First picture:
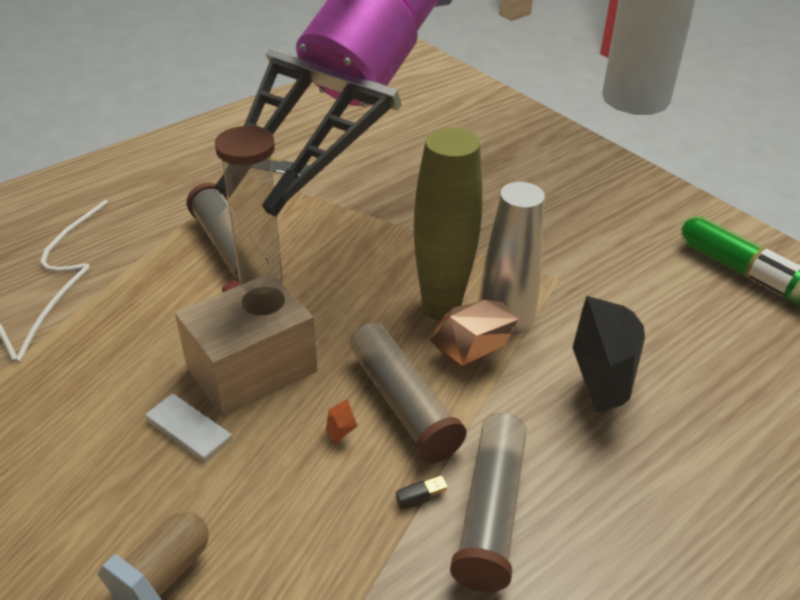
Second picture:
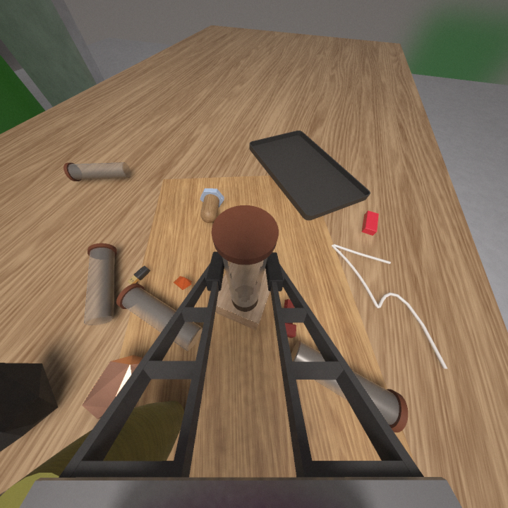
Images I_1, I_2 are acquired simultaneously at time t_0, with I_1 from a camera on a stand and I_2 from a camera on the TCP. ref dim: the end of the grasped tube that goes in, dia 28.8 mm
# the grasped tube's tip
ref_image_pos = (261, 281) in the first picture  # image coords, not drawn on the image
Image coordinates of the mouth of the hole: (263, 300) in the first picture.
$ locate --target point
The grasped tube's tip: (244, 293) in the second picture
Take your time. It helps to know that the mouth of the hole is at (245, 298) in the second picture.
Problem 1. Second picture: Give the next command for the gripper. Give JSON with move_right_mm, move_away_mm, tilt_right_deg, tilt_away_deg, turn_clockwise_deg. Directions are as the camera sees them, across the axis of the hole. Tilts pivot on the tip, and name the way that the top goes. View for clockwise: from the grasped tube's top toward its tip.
{"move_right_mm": 0.4, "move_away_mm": 0.1, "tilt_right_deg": 0, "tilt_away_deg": 0, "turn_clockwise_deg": 0}
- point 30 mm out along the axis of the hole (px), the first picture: (259, 267)
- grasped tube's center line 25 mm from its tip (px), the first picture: (257, 252)
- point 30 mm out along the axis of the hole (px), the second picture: (245, 289)
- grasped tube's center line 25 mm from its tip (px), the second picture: (244, 285)
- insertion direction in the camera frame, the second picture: [-0.01, 0.50, 0.87]
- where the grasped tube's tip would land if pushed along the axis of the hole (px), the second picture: (244, 298)
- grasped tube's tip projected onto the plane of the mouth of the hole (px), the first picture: (263, 300)
